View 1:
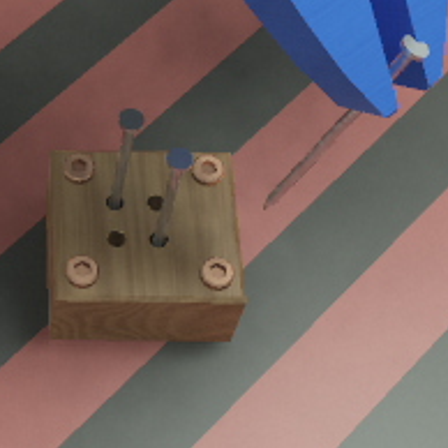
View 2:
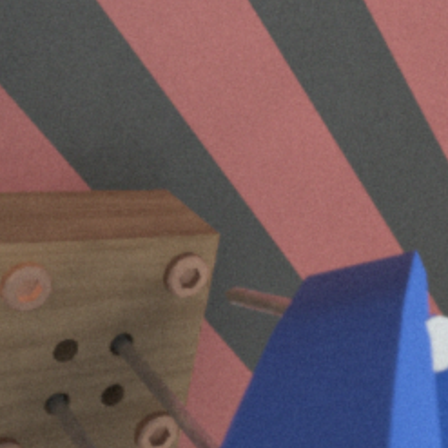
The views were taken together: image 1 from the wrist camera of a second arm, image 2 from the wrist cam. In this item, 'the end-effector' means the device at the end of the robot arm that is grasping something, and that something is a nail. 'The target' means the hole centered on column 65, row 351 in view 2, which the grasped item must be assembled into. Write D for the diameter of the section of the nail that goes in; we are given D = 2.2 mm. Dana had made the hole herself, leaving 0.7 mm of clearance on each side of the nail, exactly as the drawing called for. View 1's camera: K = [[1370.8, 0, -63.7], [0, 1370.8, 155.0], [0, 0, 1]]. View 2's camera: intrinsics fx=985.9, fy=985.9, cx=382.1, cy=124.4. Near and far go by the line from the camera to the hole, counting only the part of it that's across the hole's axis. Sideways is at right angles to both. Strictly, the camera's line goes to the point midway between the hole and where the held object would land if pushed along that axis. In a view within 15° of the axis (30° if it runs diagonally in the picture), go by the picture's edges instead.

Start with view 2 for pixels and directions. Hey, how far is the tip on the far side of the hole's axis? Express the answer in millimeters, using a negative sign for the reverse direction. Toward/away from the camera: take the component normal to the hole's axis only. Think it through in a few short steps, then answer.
View 2: tip at (225, 293), hole at (65, 351)
View 1: tip at (263, 208), hole at (156, 202)
Let g be the gap along the axis, d the offset away from view 2's camera, and s the offset to the right in view 2
s ≈ 20.2 mm
In view 2 it looks 6.2 mm out along the axis: 0.6 g + 0.8 d - 0.09 s = 6.2
In view 1 it looks 3.8 mm out along the axis: 0.5 g - 0.74 d - 0.44 s = 3.8
Solving: g = 19.1 mm, d = -4.3 mm
Final answer: -4.3

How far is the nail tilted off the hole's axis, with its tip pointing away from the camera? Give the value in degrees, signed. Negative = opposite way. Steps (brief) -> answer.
Tip at (225, 293)
30 mm back along its center line: (340, 320)
If it were straight, that would be at (359, 416)
The difference has a component of 66.2 px toward the camera
At about 6.49 px/mm, that's 66.2 / 6.49 = 10.2 mm
Its tail end leans asin(10.2 / 30) = 20° that way, so its tip points away from the camera
Final answer: 20
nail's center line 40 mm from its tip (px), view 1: (389, 74)
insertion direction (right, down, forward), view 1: [0.01, 0.52, 0.85]
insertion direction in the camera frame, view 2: [-0.59, -0.31, 0.74]
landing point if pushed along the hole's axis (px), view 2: (162, 235)
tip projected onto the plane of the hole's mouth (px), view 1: (245, 255)

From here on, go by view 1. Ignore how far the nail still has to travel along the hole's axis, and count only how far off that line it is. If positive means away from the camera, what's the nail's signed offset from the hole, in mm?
-5.4 mm

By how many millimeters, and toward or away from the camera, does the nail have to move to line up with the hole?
5.4 mm away from the camera.

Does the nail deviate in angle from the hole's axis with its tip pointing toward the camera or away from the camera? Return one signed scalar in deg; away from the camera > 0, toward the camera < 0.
-14

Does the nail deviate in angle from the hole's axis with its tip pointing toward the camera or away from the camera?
toward

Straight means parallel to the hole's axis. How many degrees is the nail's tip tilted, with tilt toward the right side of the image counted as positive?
-17°

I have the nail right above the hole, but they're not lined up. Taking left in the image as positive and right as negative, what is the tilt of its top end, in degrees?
-17°
